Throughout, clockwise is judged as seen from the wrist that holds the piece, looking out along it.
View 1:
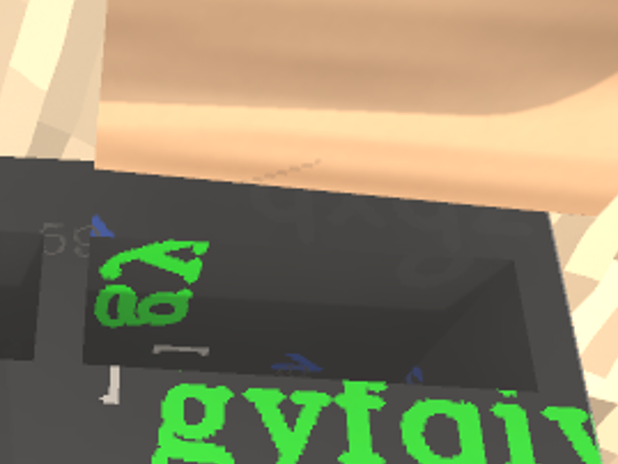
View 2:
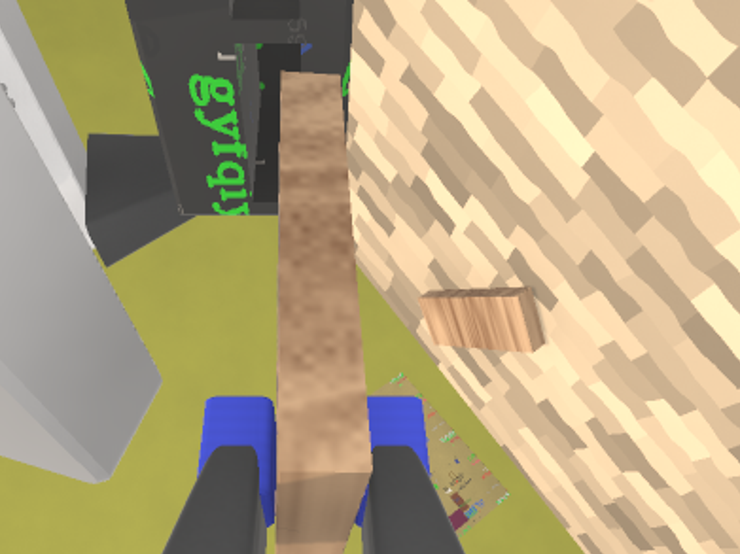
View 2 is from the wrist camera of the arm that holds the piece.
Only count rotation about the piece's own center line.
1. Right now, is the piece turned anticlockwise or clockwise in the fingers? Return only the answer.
clockwise
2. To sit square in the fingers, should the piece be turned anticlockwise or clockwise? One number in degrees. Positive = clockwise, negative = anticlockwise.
-4
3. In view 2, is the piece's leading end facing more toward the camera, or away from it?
away
